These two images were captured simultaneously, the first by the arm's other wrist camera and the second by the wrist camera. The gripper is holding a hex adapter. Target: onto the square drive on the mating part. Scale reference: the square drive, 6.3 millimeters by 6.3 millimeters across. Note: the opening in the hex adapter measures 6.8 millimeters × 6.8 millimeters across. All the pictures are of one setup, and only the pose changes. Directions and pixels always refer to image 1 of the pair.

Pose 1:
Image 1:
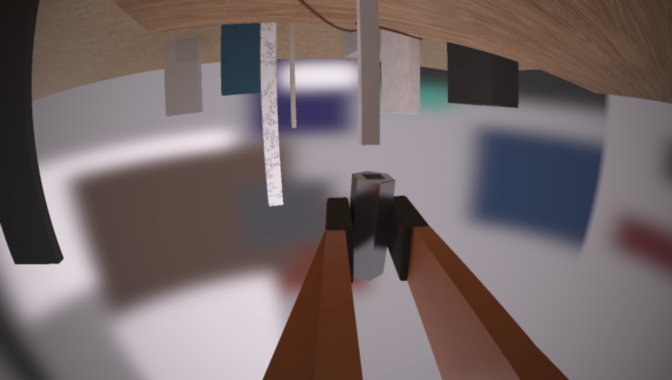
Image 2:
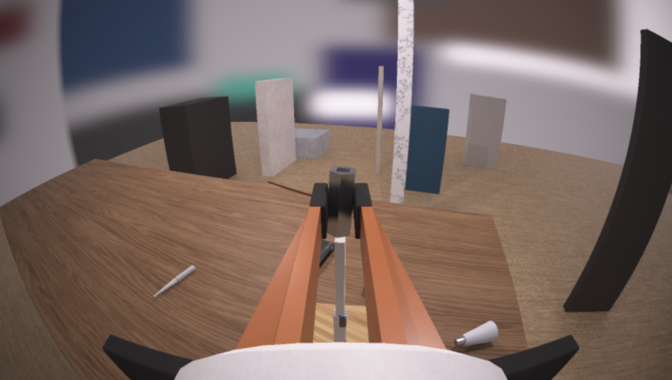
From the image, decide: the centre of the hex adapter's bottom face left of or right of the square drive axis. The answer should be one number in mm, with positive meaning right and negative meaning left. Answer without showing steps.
1.6

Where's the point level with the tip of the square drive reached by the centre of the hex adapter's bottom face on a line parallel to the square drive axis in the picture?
[373, 146]

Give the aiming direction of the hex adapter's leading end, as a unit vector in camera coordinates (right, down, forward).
[0.05, -0.95, -0.30]

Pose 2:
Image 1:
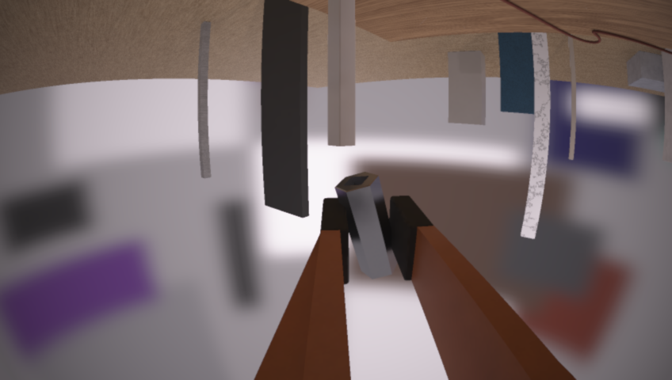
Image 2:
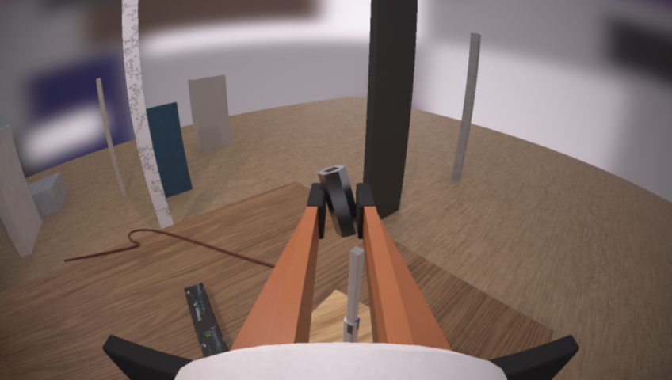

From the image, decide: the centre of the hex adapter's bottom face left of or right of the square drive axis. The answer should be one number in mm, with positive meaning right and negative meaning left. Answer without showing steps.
4.8

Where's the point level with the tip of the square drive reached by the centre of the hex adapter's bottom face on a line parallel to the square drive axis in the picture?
[356, 144]

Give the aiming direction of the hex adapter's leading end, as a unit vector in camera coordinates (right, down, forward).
[-0.27, -0.89, -0.36]
